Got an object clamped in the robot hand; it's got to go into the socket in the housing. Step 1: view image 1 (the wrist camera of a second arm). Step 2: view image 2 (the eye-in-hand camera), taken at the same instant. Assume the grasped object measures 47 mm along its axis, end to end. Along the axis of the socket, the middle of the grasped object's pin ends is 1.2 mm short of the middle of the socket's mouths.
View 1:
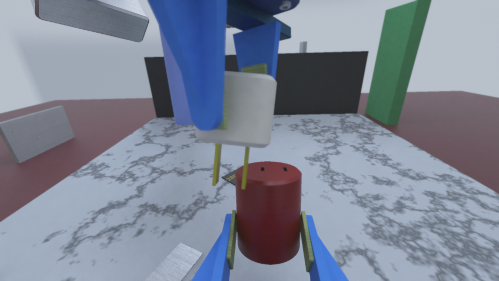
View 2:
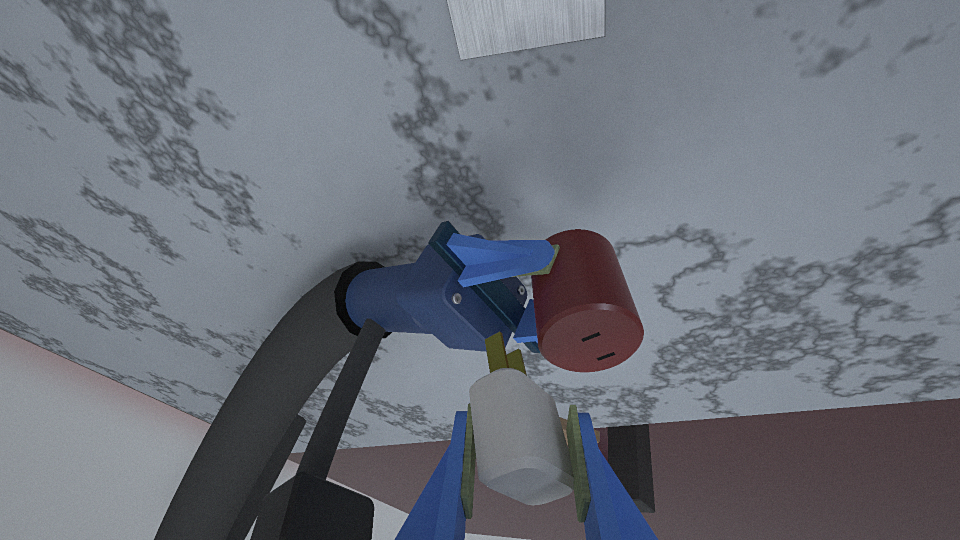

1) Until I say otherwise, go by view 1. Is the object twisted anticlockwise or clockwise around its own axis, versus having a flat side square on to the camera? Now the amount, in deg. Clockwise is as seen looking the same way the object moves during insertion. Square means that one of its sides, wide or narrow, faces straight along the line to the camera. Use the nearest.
Clockwise, 8 degrees
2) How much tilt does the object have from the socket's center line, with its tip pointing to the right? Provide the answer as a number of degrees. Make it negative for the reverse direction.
-7
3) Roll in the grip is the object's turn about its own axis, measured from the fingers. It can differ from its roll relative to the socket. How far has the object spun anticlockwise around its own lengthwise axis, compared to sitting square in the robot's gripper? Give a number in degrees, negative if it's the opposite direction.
31
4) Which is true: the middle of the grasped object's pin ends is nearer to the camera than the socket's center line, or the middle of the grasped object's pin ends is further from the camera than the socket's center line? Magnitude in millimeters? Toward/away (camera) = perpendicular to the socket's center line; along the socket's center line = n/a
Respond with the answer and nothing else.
Nearer, 25.8 mm
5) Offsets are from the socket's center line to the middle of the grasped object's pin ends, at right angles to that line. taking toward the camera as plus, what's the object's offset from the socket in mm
+25.8 mm
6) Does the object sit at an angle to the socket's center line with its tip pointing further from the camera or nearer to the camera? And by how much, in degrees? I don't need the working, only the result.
Nearer, 6 degrees
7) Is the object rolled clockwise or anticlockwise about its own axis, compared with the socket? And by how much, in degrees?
Clockwise, 1 degree
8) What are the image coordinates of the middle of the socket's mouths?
(273, 169)
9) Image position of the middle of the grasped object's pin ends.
(229, 185)
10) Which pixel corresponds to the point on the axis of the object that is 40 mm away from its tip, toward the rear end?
(237, 94)
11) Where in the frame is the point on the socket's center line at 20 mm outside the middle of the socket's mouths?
(273, 133)
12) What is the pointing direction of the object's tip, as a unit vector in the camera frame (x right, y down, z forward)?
[-0.10, 0.99, 0.09]
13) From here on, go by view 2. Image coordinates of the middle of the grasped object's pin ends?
(503, 344)
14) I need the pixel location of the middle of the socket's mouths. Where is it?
(598, 346)
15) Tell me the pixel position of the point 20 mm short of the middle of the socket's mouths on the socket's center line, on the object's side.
(611, 396)
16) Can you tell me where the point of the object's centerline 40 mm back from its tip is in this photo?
(526, 459)
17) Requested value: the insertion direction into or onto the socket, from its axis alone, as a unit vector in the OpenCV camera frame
[0.03, -0.64, 0.77]
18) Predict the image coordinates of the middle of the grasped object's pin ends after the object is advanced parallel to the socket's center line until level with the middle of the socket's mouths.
(502, 341)
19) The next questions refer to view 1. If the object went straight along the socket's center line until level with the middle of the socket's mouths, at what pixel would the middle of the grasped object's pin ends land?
(229, 188)
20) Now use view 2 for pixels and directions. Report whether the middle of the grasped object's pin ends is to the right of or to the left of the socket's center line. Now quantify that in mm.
Left, 32.9 mm
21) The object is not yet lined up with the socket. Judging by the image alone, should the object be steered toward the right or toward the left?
Toward the right
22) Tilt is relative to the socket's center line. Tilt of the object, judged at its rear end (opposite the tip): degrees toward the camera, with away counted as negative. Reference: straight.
-4°
